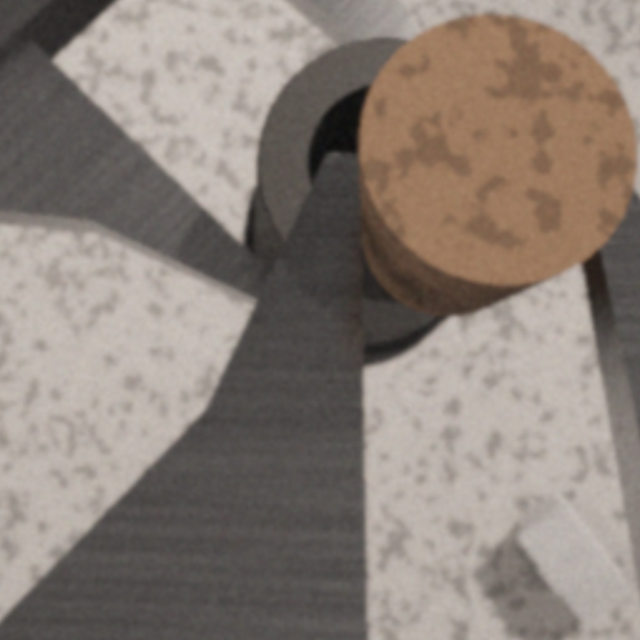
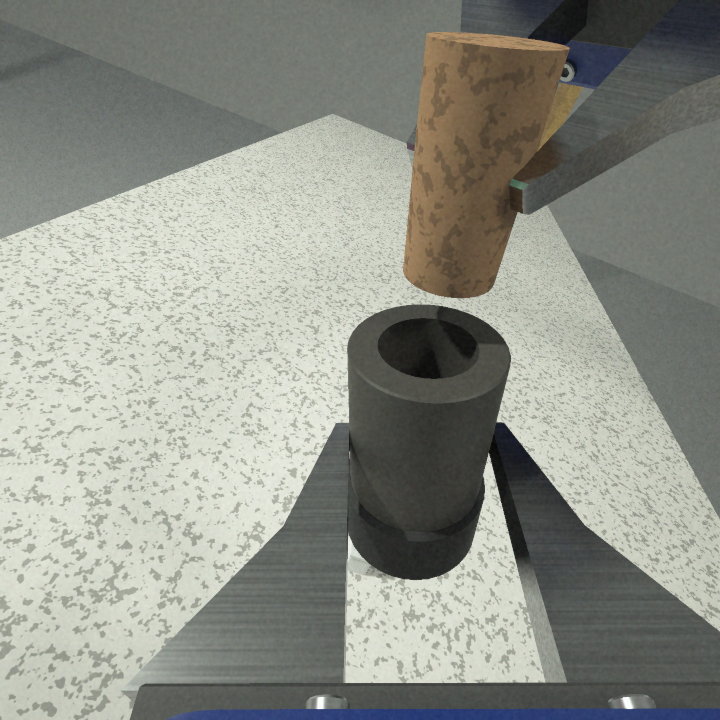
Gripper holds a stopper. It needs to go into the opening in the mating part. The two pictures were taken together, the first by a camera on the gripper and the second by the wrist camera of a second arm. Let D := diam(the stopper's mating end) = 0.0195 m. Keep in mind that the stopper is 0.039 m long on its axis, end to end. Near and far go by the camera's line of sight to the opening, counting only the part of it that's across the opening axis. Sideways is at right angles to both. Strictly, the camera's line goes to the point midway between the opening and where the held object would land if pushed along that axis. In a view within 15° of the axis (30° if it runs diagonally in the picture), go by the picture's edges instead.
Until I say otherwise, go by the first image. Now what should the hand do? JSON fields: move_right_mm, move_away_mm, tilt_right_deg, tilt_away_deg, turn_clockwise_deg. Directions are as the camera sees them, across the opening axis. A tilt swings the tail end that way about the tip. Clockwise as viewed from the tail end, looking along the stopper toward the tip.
{"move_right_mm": -8.6, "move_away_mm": 6.2, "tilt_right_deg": 2, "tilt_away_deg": 4, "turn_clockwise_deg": 0}
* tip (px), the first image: [446, 228]
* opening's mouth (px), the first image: [392, 163]
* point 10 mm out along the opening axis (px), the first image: [402, 139]
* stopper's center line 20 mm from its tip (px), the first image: [468, 191]
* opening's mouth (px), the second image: [428, 345]
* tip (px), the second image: [448, 274]
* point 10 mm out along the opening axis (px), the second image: [432, 301]
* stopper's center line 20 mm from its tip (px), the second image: [469, 170]
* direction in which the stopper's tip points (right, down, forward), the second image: [-0.07, 0.77, 0.63]
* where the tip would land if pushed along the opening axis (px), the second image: [442, 318]
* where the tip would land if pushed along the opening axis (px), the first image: [431, 247]

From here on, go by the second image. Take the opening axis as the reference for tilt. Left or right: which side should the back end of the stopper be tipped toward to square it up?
Left

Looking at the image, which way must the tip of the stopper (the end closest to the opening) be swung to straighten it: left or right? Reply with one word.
right
